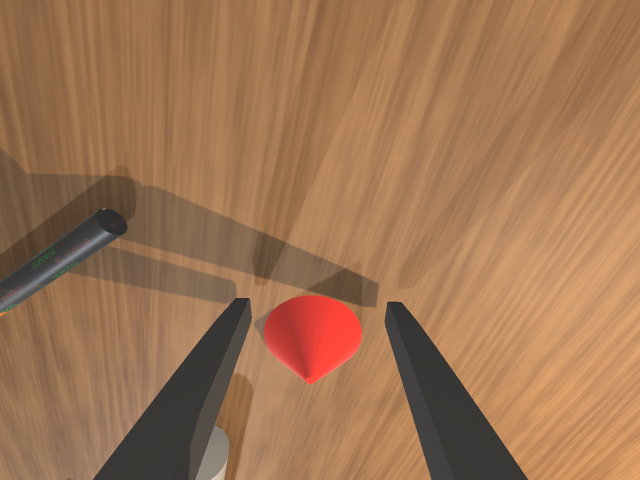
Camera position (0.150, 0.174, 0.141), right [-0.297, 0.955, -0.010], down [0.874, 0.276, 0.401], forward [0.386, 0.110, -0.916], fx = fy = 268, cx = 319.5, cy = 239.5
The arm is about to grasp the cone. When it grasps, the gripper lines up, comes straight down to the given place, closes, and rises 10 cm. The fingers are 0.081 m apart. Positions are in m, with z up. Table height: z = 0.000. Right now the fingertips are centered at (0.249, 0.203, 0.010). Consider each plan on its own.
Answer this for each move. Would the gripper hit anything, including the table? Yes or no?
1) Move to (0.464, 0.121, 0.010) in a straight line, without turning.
Yes
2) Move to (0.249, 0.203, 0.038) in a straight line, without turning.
No
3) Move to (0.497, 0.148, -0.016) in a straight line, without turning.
Yes
